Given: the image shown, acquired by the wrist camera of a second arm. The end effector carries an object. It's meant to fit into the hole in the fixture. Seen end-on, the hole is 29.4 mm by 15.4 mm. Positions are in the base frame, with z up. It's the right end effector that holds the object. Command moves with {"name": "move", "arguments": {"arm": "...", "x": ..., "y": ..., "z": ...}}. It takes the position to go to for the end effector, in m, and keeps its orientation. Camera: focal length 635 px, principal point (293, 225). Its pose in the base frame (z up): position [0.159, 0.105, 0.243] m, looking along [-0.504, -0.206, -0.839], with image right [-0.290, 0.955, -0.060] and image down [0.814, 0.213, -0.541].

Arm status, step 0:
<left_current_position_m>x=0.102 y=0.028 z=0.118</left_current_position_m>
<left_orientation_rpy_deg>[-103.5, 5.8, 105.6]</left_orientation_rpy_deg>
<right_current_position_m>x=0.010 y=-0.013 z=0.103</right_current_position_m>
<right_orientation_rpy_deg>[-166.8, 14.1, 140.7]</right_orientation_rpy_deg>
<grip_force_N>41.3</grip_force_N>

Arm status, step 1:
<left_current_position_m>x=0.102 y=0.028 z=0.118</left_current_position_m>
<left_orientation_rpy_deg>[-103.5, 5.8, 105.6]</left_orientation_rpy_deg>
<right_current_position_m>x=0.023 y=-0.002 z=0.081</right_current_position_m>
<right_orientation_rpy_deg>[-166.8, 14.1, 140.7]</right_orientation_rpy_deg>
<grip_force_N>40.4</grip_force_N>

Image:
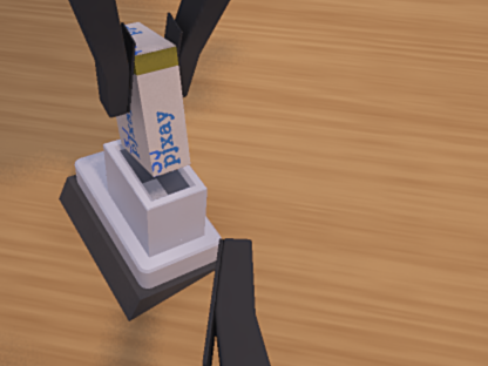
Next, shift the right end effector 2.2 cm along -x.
{"name": "move", "arguments": {"arm": "right", "x": 0.001, "y": -0.002, "z": 0.081}}
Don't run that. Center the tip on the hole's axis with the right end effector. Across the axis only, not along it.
{"name": "move", "arguments": {"arm": "right", "x": 0.022, "y": -0.003, "z": 0.081}}
